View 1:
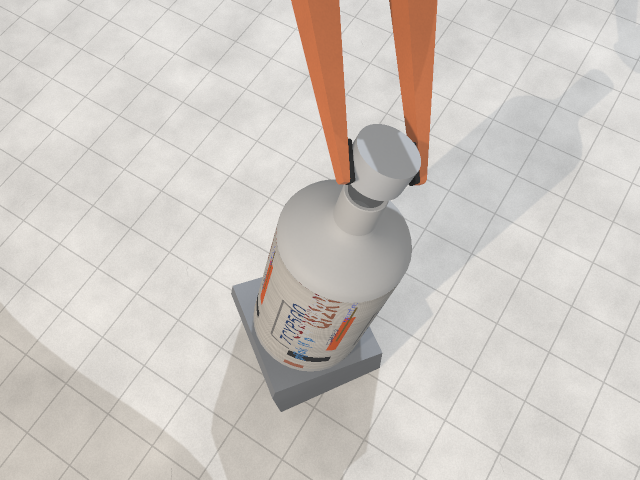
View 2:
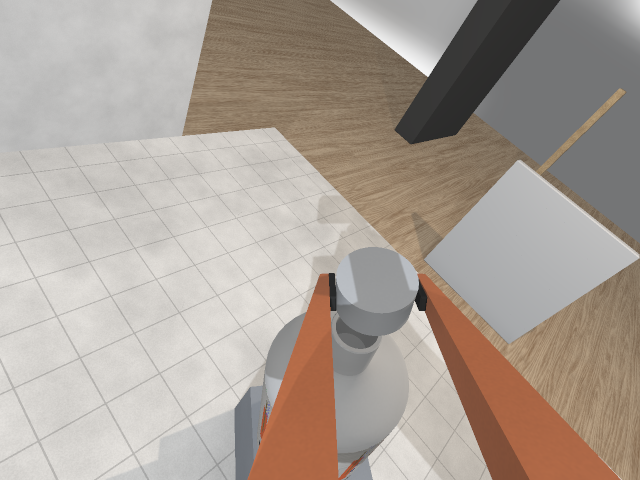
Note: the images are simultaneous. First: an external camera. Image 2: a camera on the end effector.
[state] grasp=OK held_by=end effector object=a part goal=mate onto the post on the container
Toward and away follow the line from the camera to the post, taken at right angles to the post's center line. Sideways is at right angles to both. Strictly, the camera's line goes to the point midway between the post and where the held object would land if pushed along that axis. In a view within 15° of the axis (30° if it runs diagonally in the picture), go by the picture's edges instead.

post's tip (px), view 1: [366, 191]
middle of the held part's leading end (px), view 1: [373, 173]
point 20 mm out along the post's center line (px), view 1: [382, 159]
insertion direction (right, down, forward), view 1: [-0.20, 0.51, 0.84]
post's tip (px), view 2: [357, 328]
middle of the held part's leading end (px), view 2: [372, 302]
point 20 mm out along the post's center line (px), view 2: [372, 295]
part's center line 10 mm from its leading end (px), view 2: [376, 283]
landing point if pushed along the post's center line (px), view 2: [362, 324]
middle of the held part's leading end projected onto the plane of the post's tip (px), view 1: [363, 195]

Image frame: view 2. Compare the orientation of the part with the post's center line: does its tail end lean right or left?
left

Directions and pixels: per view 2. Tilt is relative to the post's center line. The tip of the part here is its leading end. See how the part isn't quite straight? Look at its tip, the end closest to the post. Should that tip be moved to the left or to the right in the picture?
Left

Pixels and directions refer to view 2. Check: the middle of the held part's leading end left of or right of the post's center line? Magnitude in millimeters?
1.0 mm right

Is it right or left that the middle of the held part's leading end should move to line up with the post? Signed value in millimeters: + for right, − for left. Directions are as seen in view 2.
-1.0

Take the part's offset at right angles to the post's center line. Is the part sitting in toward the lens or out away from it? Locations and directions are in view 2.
out

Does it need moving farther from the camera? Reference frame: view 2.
No.

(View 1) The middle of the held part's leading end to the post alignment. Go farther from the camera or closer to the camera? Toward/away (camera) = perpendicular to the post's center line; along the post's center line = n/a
farther
